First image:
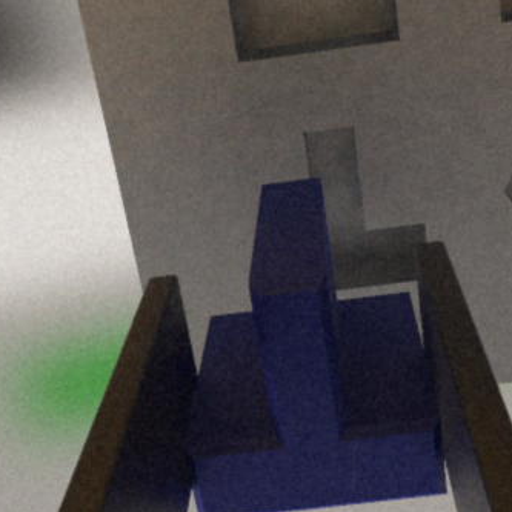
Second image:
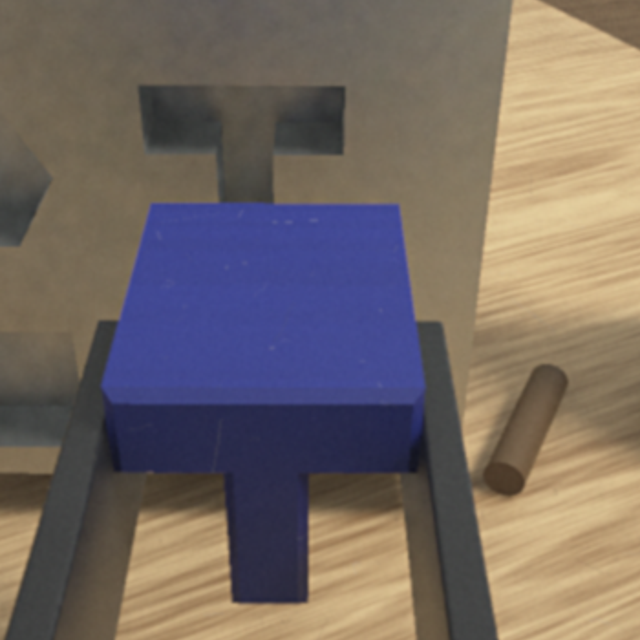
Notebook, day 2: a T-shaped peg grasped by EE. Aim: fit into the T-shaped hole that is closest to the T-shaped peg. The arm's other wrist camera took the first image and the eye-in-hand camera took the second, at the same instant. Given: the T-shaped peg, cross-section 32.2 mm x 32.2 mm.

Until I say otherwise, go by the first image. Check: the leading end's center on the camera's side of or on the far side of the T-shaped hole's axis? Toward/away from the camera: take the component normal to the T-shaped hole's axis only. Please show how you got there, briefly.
The first image: leading end at (305, 275), T-shaped hole at (339, 212)
The second image: leading end at (277, 302), T-shaped hole at (245, 179)
Let g be the gap along the axis, d the offset away from the first image's camera, and s the offset to the right in the first image
s ≈ -6.4 mm
In the first image it looks 9.4 mm out along the axis: 0.32 g + 0.95 d + 0.05 s = 9.4
In the second image it looks 16.3 mm out along the axis: 0.46 g - 0.89 d + 0.05 s = 16.3
Solving: g = 33.9 mm, d = -1.2 mm
Final answer: camera's side

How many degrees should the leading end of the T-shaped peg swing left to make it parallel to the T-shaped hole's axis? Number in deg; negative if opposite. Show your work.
Leading end at (305, 275)
30 mm back along its center line: (305, 362)
If it were straight, that would be at (305, 361)
The difference has a component of 0.2 px right
At about 7.61 px/mm, that's 0.2 / 7.61 = 0.0 mm
Its back end leans asin(0.0 / 30) = 0° that way
Final answer: 0

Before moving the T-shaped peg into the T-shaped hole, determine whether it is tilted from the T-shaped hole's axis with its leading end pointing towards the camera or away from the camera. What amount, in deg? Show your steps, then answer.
If it were straight, the T-shaped peg would be seen about 22° from end-on
It's seen about 23° from end-on
Its back end leans 23 - 22 = 1° away from the camera, so its leading end points towards the camera
Final answer: 1° towards

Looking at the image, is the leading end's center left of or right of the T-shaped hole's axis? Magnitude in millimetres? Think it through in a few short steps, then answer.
Leading end at (305, 275), T-shaped hole at (339, 212)
Gap along the axis ≈ 34.0 mm
Pushed straight in, it lands at (305, 208)
Its miss has a component of 33.2 px left
Scale that way ≈ 5.2 px/mm
Offset = 33.2 / 5.2 = 6.4 mm
Final answer: 6.4 mm left
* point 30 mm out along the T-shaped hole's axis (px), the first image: (344, 270)
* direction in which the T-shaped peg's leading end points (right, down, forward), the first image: [0.00, -0.42, 0.91]
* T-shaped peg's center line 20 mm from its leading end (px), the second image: (272, 390)
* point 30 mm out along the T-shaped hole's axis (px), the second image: (234, 276)
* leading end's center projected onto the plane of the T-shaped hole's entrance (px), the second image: (283, 188)

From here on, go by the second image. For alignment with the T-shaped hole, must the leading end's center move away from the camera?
no

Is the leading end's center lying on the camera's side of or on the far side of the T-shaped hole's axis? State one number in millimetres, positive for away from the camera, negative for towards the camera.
1.1
